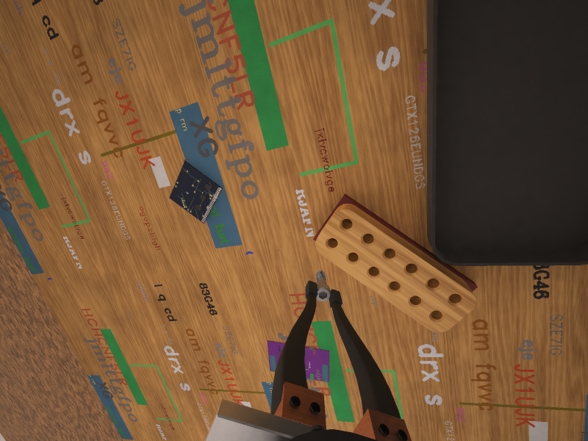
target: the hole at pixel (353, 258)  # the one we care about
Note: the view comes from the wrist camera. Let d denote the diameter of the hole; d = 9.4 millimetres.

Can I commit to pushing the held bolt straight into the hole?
Not yet. Swing the held bolt's tail end 13° to the left and 5° away from the viewer, pivoting on its tip. Shift the held bolt 23.0 mm to the right and 19.8 mm toward the viewer. Then slide it straight in.
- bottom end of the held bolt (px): (320, 274)
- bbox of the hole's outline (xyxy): [347, 253, 358, 262]
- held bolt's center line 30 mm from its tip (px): (322, 291)
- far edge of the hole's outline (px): (351, 262)
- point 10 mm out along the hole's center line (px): (352, 262)
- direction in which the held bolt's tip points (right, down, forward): [0.00, -0.29, 0.96]
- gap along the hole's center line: 11.1 mm
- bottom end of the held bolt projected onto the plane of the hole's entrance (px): (322, 268)
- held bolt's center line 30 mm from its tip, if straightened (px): (313, 292)
